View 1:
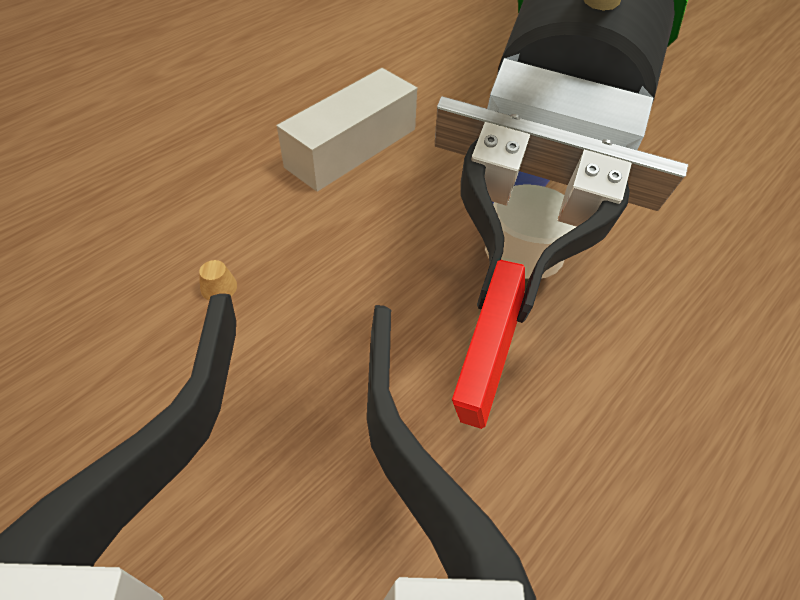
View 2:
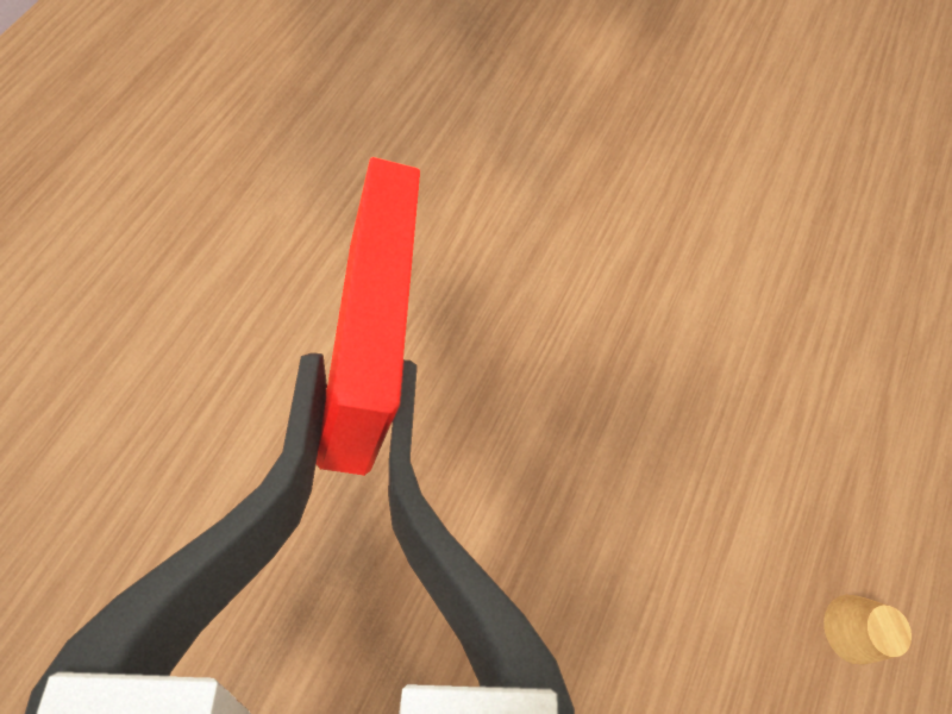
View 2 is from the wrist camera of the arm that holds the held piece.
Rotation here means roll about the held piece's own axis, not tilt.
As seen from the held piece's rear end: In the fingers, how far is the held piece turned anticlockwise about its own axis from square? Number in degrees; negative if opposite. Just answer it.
-11

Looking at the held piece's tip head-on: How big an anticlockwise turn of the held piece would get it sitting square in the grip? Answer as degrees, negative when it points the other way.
-11
